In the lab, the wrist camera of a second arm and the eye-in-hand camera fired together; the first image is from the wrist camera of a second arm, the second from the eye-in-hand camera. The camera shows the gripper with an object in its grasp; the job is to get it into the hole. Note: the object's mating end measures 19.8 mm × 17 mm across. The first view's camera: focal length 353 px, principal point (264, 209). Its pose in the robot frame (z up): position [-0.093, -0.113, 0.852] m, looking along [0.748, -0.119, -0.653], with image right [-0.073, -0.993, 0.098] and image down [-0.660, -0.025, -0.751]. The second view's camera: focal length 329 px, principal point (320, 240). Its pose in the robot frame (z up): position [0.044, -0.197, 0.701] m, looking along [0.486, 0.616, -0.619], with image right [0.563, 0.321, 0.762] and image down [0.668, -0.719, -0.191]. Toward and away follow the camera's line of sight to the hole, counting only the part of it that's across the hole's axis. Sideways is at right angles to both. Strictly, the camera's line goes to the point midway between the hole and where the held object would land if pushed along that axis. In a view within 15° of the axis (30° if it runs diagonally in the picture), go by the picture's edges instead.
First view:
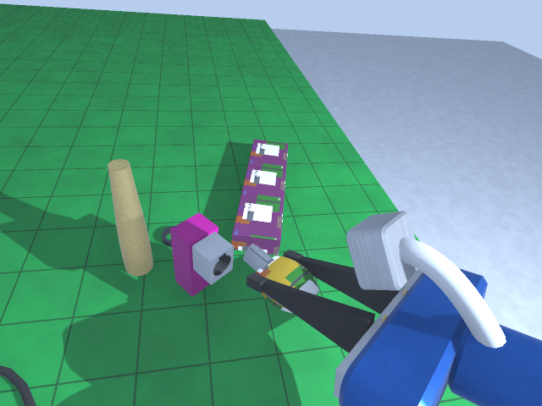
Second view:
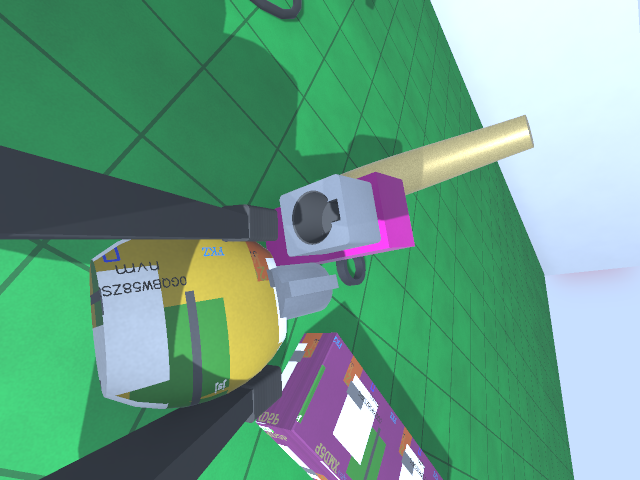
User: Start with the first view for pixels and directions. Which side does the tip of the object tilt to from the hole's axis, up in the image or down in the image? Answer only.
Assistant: Up
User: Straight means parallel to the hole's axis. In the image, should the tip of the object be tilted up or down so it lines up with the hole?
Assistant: down
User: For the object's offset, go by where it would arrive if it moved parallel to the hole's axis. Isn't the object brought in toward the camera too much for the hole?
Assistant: No
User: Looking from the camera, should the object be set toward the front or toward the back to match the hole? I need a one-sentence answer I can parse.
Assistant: It should be set toward the front.
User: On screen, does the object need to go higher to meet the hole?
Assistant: No
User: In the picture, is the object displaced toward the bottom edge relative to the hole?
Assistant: No
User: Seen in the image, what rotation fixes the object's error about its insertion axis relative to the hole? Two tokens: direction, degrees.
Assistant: clockwise 5
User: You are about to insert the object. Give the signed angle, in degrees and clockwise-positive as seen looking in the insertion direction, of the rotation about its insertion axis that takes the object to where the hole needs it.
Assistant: +5°
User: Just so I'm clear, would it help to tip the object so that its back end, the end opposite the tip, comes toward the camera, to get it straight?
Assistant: Yes
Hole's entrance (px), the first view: (222, 265)
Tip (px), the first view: (249, 252)
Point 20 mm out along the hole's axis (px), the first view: (239, 279)
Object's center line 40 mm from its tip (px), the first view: (284, 281)
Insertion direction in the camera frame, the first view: [-0.74, -0.50, 0.46]
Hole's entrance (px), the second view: (311, 217)
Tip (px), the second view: (315, 286)
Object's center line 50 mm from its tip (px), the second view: (170, 312)
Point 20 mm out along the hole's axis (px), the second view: (272, 215)
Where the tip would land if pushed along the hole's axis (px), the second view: (327, 284)
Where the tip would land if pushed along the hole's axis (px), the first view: (244, 248)
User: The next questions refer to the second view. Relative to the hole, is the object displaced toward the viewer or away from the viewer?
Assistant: Toward the viewer
